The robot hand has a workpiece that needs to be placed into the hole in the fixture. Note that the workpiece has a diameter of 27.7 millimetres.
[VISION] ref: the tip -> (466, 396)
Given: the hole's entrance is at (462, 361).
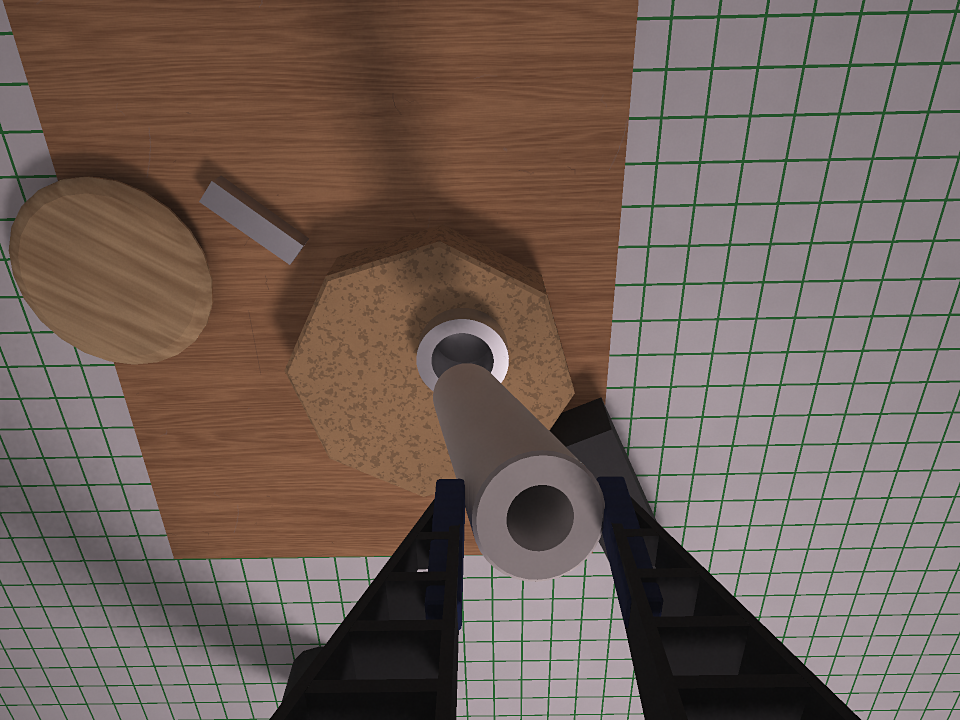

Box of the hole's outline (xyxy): [431, 333, 493, 388]
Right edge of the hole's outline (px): (493, 362)
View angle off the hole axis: 27 degrees
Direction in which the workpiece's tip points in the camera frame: [-0.13, -0.12, 0.98]
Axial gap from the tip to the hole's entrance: 37.9 mm
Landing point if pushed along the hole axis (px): (468, 355)
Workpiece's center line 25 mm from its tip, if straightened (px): (465, 430)

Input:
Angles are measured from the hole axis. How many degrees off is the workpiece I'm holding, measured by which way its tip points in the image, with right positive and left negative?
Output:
-6°

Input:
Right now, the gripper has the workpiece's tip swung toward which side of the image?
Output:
Left

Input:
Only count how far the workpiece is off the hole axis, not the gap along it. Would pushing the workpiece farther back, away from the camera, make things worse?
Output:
No

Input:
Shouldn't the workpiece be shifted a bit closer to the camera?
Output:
No

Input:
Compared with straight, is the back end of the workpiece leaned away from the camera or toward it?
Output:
Toward the camera

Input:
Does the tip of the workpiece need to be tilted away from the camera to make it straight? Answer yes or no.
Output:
no
